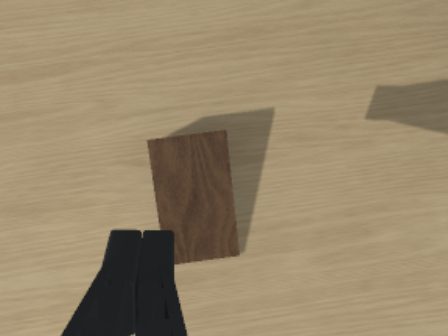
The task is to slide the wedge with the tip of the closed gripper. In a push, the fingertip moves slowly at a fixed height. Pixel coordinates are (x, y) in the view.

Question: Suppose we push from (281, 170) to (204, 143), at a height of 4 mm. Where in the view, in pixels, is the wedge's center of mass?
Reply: (192, 182)

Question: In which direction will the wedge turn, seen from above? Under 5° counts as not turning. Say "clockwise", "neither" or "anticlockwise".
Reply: anticlockwise
